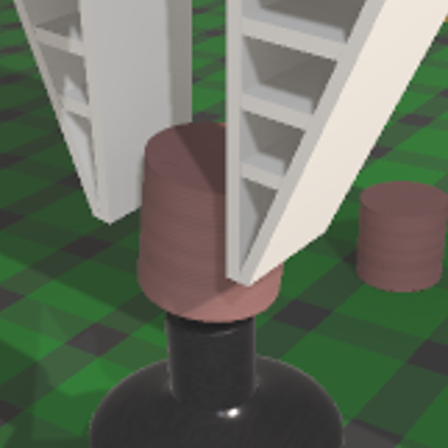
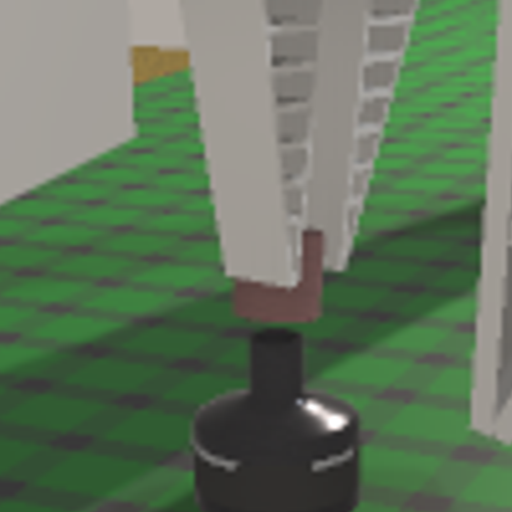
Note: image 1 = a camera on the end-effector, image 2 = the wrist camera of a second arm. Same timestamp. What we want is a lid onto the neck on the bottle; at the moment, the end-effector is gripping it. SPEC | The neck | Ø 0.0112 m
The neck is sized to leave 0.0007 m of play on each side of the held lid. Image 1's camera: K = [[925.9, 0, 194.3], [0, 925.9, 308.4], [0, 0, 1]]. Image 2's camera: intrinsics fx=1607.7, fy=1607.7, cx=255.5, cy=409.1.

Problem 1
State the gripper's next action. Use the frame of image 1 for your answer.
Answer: Swing the lid's top 7 degrees to the left and 6 degrees further from the camera, pivoting on its lower end. Then push it straight on.

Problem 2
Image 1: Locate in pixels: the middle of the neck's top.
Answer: (210, 310)

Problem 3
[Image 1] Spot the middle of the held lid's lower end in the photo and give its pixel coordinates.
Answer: (208, 280)

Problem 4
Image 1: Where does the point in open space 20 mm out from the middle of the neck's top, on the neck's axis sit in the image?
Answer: (203, 157)

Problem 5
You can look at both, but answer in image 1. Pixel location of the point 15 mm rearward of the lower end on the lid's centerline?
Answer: (220, 169)

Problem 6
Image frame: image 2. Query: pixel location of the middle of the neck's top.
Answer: (275, 336)

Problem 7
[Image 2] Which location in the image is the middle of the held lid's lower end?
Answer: (275, 315)

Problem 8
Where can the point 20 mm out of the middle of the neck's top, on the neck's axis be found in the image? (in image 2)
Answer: (274, 237)

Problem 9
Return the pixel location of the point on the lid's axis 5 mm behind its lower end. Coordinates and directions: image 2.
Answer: (277, 290)

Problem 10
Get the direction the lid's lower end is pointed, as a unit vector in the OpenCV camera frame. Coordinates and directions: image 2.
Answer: [-0.06, 0.97, 0.22]

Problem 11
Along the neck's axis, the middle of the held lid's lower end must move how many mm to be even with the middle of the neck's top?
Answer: 4 mm

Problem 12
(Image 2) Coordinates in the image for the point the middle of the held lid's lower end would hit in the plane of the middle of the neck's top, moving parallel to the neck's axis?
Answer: (276, 336)

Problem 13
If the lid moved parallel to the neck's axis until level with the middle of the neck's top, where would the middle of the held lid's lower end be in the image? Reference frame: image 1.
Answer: (209, 310)
